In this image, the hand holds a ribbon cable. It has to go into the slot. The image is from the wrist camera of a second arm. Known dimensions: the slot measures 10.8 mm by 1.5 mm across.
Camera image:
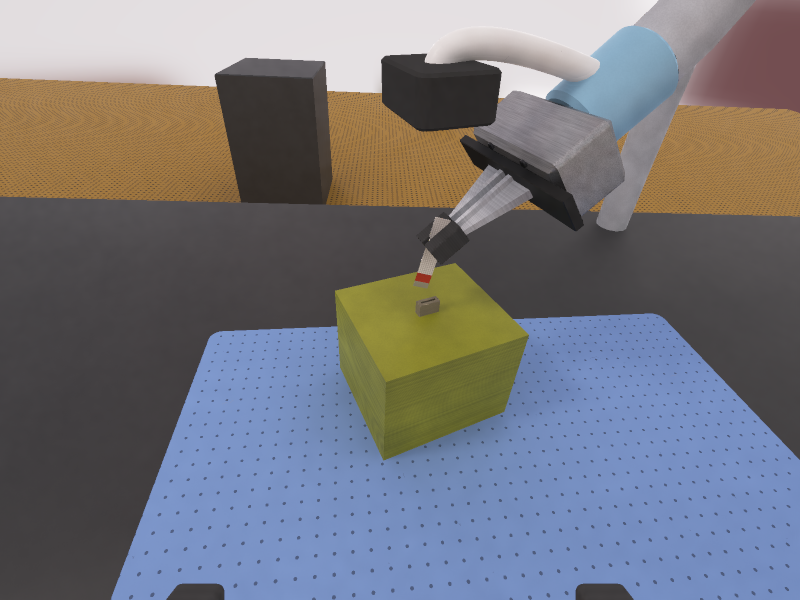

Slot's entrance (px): (428, 300)
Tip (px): (420, 287)
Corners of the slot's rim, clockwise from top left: (420, 301), (434, 298), (435, 299), (421, 303)
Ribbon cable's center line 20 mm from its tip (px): (429, 260)
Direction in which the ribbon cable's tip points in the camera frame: [-0.26, 0.84, 0.48]
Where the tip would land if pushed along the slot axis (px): (419, 300)
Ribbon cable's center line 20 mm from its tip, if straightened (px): (422, 261)
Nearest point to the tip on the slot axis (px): (429, 287)

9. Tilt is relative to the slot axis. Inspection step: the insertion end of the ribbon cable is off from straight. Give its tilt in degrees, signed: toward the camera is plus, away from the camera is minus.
10°

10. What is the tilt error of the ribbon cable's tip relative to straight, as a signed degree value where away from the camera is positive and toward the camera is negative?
-10°

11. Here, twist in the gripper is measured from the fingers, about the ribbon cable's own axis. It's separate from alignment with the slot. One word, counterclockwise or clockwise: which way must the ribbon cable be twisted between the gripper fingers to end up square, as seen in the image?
counterclockwise

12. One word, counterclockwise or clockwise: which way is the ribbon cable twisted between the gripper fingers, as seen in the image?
clockwise

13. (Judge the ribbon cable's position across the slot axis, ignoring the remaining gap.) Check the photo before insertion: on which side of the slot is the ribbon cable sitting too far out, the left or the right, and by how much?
The left, 6 mm

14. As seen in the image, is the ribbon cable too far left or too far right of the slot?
Too far left

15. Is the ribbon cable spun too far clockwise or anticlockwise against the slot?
clockwise

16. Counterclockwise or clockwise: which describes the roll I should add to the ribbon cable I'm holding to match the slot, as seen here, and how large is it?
Counterclockwise, 21°.

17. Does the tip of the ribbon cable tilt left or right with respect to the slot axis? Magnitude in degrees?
12 deg left

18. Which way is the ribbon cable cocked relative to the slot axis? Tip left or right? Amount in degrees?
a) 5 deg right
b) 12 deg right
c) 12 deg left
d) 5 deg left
c
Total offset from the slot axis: 6 mm
